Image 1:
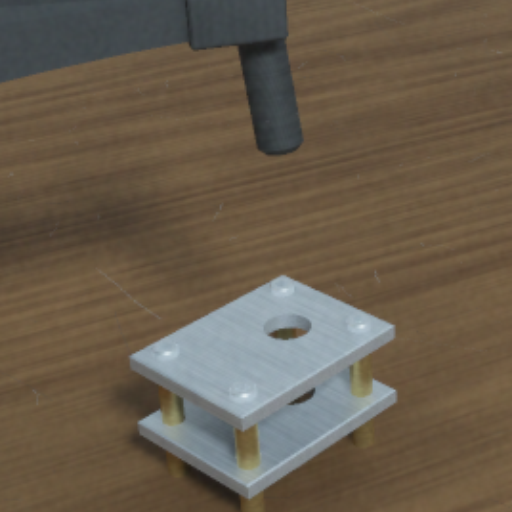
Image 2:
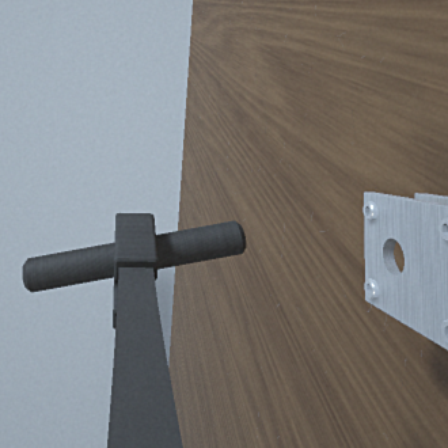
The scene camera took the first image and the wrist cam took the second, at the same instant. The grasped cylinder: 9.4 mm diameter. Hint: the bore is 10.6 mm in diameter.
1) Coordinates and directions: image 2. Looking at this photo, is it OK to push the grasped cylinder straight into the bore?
No. Swing the grasped cylinder's back end 11° up in the image and 4° toward the camera, pivoting on its tip. Move the grasped cylinder 4.9 mm down in the image and 4.6 mm away from the camera. Then guide it straight in.
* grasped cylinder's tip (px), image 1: (281, 150)
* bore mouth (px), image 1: (287, 326)
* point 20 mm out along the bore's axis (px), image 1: (281, 246)
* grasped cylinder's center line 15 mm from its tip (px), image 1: (268, 78)
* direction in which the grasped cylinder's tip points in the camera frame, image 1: [0.15, 0.93, 0.33]
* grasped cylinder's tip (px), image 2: (242, 236)
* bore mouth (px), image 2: (393, 256)
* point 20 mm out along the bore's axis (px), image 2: (325, 255)
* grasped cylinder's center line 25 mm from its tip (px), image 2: (156, 252)
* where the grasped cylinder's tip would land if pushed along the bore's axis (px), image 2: (400, 239)
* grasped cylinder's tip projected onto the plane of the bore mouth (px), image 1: (294, 342)
